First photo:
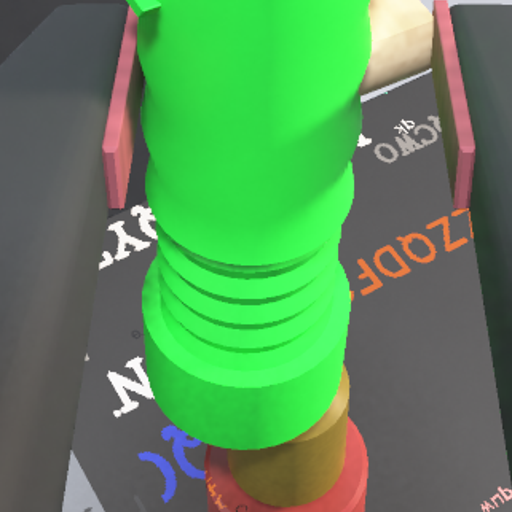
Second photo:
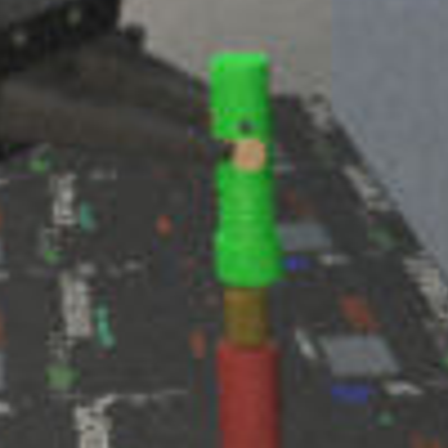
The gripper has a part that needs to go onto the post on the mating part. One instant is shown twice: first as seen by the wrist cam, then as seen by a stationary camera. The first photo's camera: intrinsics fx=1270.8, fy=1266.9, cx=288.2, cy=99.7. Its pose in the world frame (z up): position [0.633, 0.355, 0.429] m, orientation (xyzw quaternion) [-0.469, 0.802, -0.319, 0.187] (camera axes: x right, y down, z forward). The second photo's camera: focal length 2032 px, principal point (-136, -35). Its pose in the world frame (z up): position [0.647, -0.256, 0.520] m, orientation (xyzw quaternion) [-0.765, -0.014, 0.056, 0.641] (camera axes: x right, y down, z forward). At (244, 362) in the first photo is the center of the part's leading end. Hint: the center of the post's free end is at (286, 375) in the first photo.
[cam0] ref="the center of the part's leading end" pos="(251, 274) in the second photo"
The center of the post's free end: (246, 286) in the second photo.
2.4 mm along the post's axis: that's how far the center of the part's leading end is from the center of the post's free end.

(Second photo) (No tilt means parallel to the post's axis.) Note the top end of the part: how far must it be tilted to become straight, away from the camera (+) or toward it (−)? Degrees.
2°
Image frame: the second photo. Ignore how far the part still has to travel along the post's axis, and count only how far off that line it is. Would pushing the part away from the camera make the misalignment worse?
Yes
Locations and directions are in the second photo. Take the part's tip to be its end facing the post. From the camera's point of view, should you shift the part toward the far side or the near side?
The near side
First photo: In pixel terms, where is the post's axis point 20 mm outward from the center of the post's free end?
(285, 255)
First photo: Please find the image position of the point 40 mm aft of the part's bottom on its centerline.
(253, 81)
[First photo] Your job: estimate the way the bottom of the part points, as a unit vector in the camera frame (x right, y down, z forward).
[-0.04, 0.69, 0.73]
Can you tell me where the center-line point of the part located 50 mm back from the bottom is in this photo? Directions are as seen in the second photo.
(242, 111)
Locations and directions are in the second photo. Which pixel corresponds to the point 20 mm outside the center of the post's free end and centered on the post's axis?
(243, 220)
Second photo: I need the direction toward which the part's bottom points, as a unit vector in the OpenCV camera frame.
[0.09, 0.97, 0.20]
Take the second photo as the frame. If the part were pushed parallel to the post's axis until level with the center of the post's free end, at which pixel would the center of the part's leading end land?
(251, 282)
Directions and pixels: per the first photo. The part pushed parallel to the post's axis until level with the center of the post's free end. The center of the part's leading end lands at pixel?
(245, 375)
